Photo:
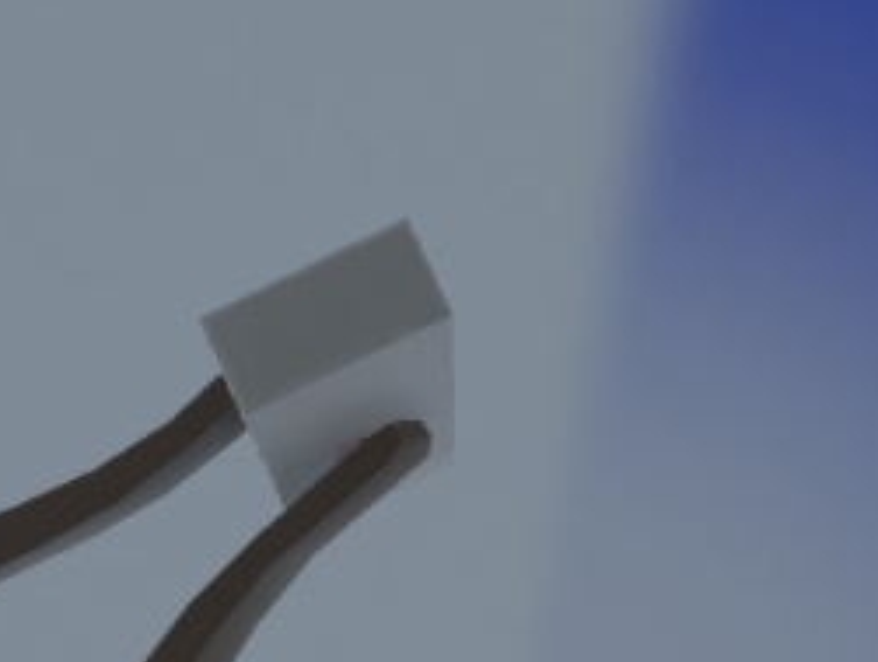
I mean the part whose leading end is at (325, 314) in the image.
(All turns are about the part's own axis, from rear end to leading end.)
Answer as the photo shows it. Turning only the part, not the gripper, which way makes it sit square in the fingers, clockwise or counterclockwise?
counterclockwise

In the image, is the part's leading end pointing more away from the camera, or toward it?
toward
